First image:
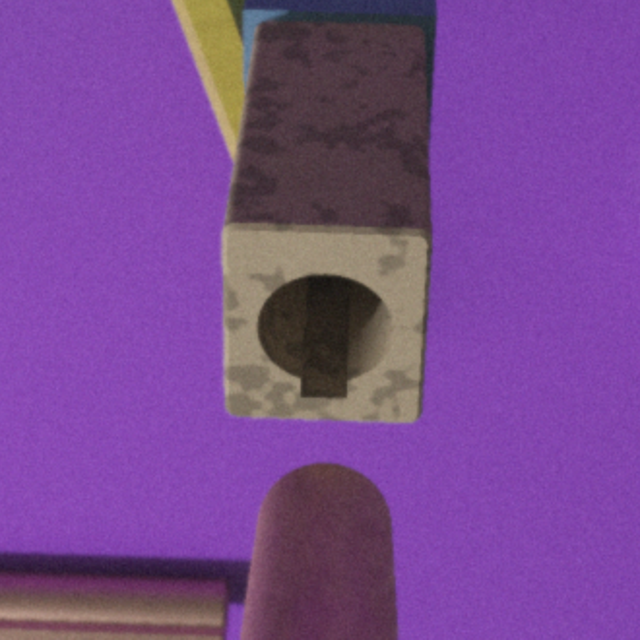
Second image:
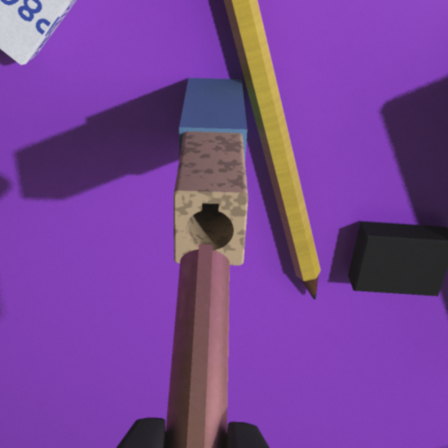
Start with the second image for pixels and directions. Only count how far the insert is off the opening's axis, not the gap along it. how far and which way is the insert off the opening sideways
0.7 mm left
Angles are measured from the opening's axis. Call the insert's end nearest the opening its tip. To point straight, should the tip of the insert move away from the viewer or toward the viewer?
away
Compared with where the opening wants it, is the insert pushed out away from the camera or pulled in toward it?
Pulled in
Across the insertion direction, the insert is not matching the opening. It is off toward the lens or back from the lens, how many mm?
Toward the lens, 3.6 mm.
